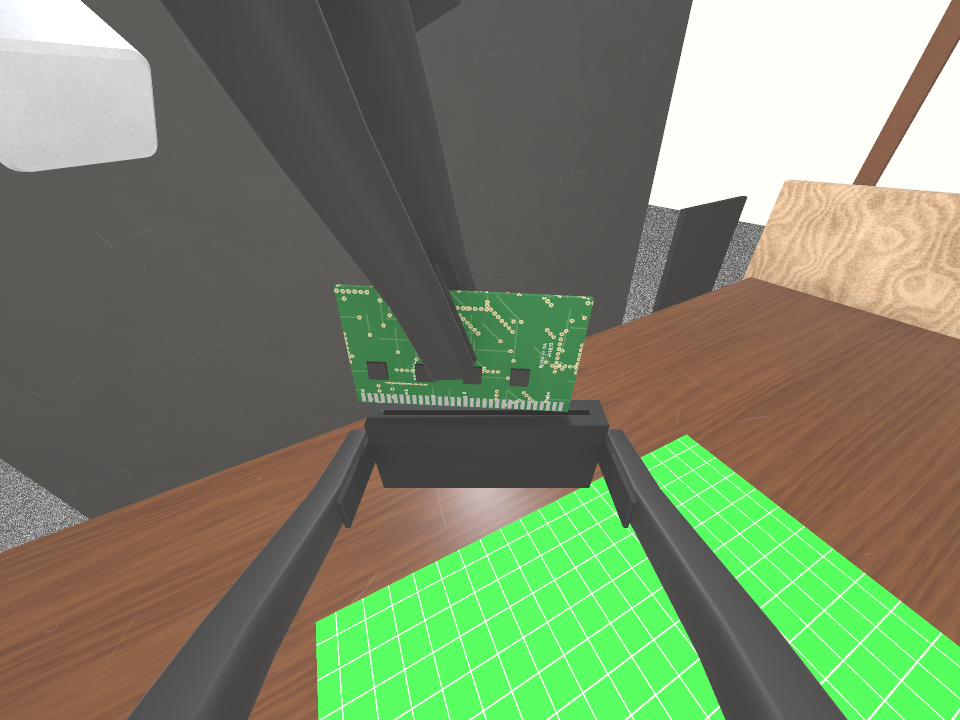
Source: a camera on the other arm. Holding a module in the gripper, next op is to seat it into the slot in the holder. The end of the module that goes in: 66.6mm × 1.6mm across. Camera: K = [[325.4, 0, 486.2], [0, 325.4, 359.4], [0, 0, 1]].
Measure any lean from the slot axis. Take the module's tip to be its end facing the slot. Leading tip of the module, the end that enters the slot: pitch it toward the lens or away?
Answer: Away
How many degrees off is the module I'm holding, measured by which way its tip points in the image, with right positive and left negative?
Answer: -3°
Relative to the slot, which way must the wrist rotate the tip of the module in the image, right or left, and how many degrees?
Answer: Right, 3 degrees
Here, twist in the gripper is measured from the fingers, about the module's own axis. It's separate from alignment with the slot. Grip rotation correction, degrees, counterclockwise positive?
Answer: -18°
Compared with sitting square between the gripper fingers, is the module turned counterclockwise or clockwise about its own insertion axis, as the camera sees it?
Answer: Counterclockwise
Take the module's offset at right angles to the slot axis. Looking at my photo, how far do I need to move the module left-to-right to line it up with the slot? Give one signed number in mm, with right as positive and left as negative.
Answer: +7.5 mm
